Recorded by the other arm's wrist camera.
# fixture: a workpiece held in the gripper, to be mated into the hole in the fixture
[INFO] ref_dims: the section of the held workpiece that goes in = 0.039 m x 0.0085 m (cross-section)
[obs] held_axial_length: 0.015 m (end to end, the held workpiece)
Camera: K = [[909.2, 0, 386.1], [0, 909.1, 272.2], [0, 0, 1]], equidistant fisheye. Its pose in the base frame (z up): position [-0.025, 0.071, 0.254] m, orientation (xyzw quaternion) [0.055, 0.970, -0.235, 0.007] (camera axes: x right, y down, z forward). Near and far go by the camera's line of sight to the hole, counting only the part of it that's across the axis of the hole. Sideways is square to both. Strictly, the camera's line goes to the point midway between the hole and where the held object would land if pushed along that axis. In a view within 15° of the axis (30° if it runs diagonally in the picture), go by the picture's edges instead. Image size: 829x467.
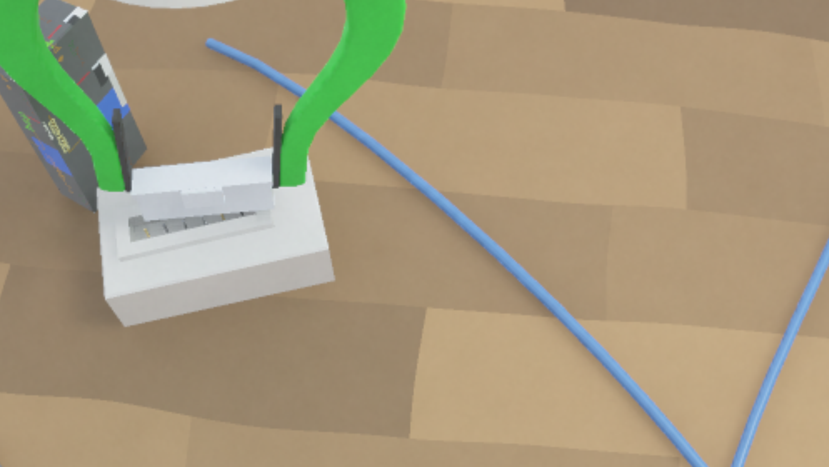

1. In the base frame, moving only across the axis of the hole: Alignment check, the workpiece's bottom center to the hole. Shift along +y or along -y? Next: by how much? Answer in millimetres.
+y, 0.7 mm
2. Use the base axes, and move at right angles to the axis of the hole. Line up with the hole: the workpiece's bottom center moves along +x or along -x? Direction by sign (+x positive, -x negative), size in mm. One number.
6.6
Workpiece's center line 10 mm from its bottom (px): (203, 184)
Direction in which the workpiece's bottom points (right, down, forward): [-0.01, 0.47, 0.88]
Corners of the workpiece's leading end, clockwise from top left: (146, 197), (273, 185), (274, 209), (145, 221)
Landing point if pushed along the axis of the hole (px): (212, 211)
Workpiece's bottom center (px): (209, 203)
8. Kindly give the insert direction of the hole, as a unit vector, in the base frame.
[0.00, 0.00, -1.00]
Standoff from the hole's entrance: 4.7 mm
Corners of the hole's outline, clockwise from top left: (128, 218), (252, 189), (256, 214), (130, 242)
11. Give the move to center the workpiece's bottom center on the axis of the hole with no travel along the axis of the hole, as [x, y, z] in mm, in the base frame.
[6.6, 0.7, 0.0]
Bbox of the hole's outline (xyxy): [128, 189, 256, 242]
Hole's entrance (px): (191, 215)
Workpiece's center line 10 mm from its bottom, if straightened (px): (202, 185)
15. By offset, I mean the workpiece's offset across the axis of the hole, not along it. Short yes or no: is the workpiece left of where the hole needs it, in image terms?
No
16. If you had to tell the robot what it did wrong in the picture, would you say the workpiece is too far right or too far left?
I'd say it's too far right.
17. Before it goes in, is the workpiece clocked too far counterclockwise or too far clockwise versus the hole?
clockwise
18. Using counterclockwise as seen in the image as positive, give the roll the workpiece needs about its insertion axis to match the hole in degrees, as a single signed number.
7
